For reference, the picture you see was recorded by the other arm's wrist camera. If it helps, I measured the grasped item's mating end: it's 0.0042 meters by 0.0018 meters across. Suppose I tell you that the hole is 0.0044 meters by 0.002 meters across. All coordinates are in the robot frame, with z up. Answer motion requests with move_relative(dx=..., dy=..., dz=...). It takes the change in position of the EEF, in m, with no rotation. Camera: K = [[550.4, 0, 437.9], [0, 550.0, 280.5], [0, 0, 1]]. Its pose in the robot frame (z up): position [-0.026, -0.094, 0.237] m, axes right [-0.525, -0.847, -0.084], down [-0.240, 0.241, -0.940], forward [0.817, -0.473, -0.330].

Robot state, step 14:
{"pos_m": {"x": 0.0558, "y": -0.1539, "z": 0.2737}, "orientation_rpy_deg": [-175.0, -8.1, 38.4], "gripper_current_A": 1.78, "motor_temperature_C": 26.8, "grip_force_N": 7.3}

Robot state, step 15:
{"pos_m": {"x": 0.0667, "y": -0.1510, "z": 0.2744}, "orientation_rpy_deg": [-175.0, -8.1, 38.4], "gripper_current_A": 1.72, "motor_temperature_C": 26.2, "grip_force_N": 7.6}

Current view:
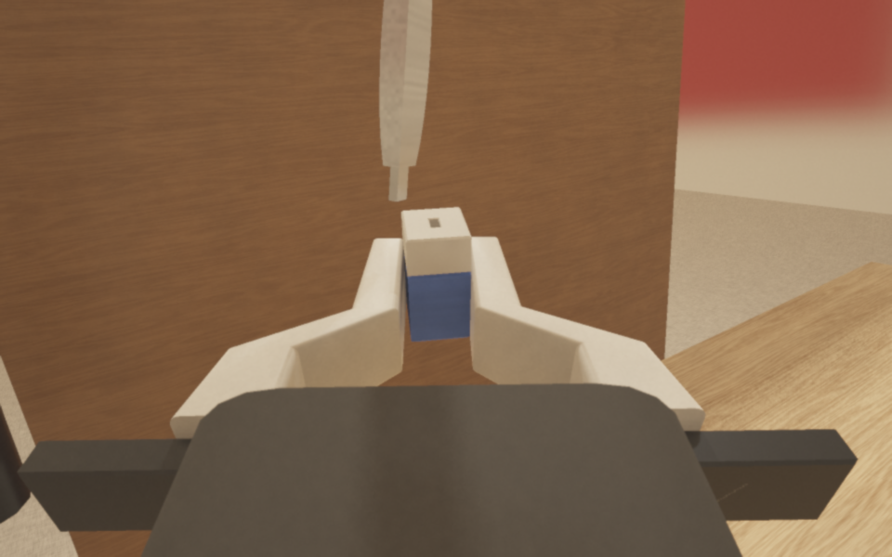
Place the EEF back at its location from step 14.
move_relative(dx=-0.0109, dy=-0.0029, dz=-0.0007)
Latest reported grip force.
7.6 N
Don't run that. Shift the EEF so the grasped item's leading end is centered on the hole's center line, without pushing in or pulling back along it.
move_relative(dx=-0.0036, dy=-0.0060, dz=-0.0004)
